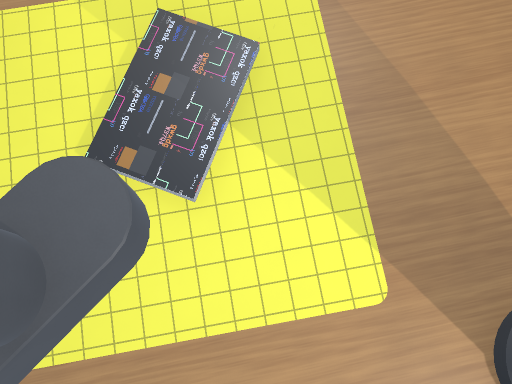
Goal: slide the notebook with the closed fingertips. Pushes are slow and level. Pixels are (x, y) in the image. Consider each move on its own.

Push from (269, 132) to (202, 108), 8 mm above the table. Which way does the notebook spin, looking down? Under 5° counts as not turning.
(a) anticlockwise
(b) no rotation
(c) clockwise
b

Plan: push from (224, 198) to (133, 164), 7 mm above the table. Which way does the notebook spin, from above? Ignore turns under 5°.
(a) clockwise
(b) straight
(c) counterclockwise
a

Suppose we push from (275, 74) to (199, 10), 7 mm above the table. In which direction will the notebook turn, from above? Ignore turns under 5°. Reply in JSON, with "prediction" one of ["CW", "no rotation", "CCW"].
{"prediction": "CCW"}

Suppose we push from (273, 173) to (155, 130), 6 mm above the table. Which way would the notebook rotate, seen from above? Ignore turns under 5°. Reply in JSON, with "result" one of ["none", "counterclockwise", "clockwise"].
{"result": "clockwise"}

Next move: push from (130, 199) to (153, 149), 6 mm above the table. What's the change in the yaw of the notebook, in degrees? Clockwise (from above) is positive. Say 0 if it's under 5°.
0

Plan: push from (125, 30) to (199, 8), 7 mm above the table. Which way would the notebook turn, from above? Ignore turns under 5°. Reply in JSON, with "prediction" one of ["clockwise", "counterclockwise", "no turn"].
{"prediction": "clockwise"}
